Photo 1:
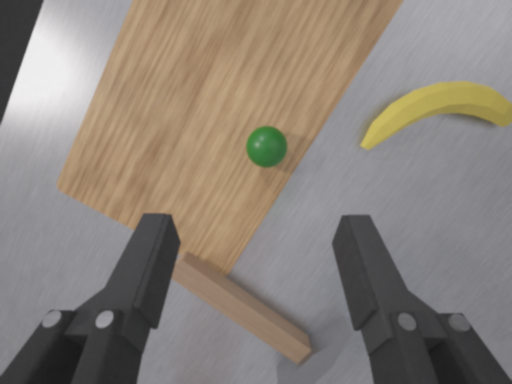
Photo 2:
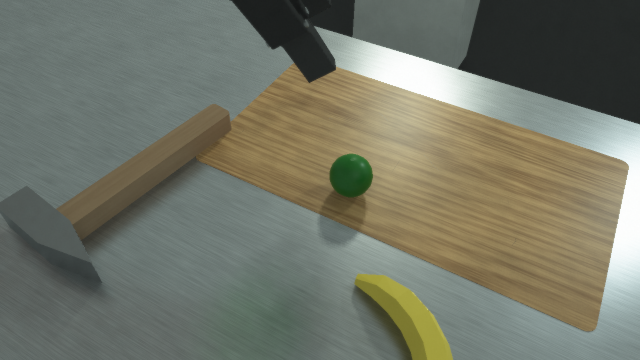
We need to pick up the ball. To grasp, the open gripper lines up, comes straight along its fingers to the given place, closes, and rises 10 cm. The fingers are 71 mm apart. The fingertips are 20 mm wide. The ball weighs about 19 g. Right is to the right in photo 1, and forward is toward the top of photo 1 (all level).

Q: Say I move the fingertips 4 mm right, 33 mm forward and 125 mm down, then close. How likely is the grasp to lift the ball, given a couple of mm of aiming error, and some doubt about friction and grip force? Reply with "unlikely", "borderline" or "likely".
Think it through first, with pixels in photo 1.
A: Open fingertips: (222, 141) and (300, 142)
Their height above the table: 27 mm
Way in: clear.
The fingers overlap it by 15 mm from their tips.
Width at the pads: 37 mm
Once gripped, the pads press on it about 15° from head-on.
Weight: about 19 g
Center of mass: (266, 147)
The pads can hold that.
Answer: likely

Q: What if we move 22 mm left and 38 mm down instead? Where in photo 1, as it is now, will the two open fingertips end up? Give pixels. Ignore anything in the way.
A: (159, 204) and (278, 205)

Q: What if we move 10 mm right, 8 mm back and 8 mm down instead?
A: (204, 237) and (350, 238)

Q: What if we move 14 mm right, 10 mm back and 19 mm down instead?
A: (215, 232) and (350, 233)

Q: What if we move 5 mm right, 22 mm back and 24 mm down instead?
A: (202, 248) and (329, 249)

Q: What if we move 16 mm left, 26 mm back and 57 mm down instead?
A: (181, 232) and (283, 232)

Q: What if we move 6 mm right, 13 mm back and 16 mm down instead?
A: (199, 240) and (335, 241)

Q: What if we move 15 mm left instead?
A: (142, 228) and (301, 229)

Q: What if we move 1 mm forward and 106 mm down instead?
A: (215, 180) and (297, 181)
